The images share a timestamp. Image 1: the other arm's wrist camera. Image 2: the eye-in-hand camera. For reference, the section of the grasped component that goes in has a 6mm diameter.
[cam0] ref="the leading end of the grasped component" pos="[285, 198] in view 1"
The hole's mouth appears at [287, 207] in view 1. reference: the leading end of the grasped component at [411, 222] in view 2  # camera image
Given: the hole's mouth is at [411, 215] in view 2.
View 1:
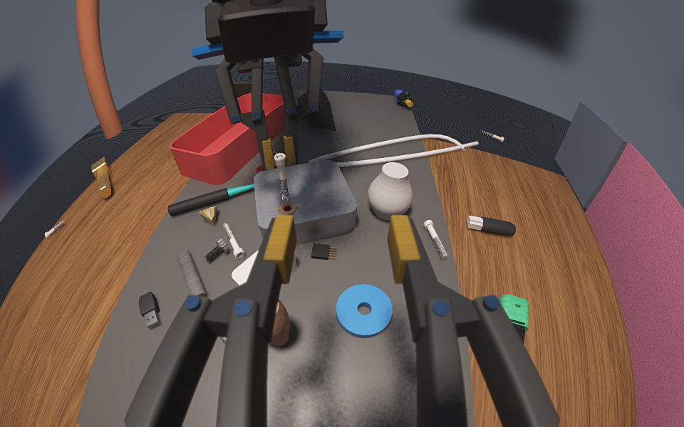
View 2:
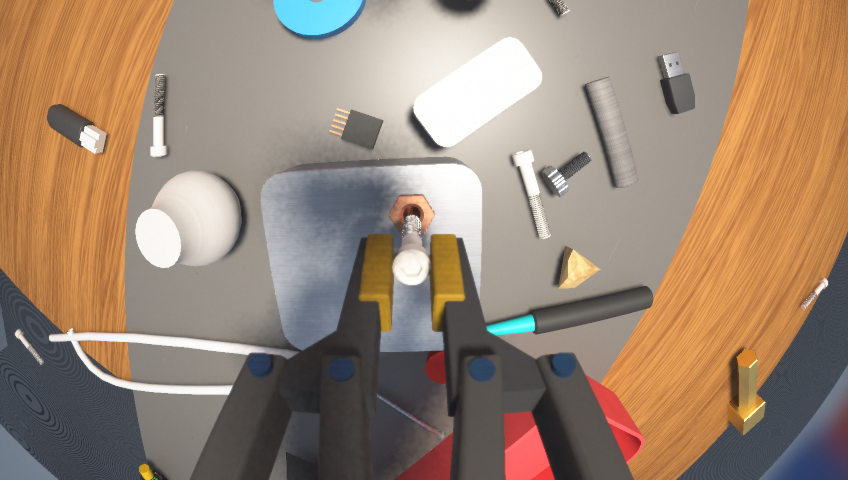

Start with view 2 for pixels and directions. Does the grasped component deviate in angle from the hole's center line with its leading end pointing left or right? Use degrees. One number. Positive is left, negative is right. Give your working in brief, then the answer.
Leading end at [411, 222]
30 mm back along its center line: [411, 252]
If it were straight, that would be at [411, 252]
The difference has a component of 0.0 px left
At about 3.72 px/mm, that's 0.0 / 3.72 = 0.0 mm
Its tail end leans asin(0.0 / 30) = 0° that way
Answer: 0

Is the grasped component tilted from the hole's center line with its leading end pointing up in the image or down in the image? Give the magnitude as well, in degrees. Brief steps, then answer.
Leading end at [411, 222]
30 mm back along its center line: [411, 252]
If it were straight, that would be at [411, 252]
The difference has a component of 0.0 px down in the image
At about 3.5 px/mm, that's 0.0 / 3.5 = 0.0 mm
Its tail end leans asin(0.0 / 30) = 0° that way
Answer: 0°
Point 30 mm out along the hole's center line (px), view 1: [282, 180]
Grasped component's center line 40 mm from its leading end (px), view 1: [279, 158]
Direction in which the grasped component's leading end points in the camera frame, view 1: [-0.03, 0.70, 0.72]
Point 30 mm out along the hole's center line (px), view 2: [411, 240]
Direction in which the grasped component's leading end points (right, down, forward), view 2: [0.00, -0.29, 0.96]
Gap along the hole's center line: 10.6 mm
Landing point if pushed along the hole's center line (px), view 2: [411, 215]
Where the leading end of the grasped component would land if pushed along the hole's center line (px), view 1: [287, 207]
